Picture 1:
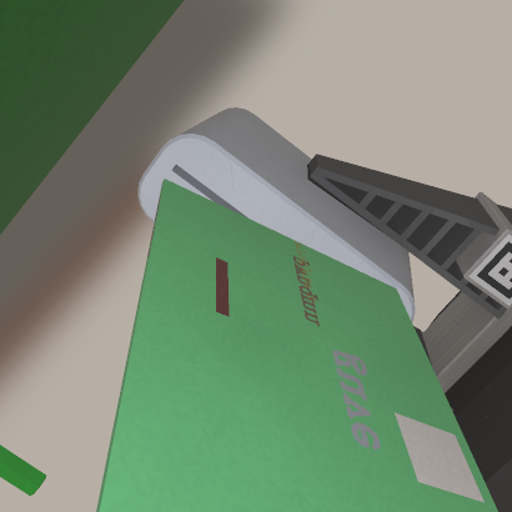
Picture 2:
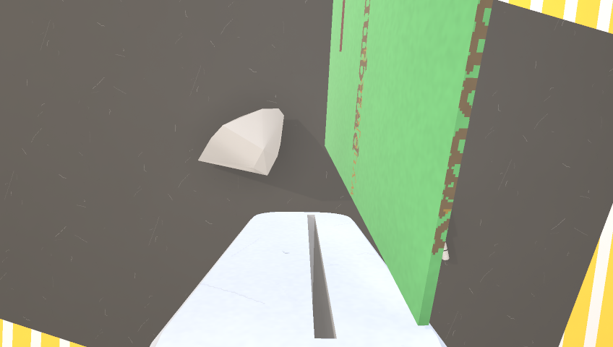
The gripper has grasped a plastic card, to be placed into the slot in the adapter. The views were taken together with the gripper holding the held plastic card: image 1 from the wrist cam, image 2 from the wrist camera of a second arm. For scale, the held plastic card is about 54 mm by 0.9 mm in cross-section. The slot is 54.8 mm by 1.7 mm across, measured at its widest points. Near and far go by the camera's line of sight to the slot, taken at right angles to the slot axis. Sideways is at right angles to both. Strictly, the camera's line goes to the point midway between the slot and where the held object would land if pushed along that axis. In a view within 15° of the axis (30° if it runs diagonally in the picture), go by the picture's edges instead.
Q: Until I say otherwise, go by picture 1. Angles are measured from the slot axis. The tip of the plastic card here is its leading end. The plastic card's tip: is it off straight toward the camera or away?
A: Toward, by 3°.
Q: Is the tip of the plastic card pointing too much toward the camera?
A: Yes
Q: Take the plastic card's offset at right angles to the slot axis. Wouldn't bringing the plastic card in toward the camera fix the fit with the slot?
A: No
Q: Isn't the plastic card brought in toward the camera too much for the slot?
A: Yes
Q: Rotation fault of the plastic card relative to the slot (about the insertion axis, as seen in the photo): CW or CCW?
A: CCW
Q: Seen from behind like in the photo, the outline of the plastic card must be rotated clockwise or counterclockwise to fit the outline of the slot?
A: clockwise
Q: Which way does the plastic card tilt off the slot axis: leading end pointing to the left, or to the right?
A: left
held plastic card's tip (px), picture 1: [289, 239]
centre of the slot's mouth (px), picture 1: [279, 245]
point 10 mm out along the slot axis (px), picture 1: [271, 262]
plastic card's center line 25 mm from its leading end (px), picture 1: [305, 313]
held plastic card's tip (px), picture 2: [352, 194]
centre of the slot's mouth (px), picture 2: [314, 245]
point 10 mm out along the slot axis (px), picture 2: [315, 180]
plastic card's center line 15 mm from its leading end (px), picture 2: [361, 95]
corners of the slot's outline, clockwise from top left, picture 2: [307, 215], [314, 215], [336, 334], [314, 334]
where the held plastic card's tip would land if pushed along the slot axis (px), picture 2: [350, 246]
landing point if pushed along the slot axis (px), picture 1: [295, 227]
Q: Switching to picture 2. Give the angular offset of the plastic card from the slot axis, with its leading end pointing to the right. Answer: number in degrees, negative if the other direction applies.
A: -2
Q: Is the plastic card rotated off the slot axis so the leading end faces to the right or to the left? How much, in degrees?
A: 2° left
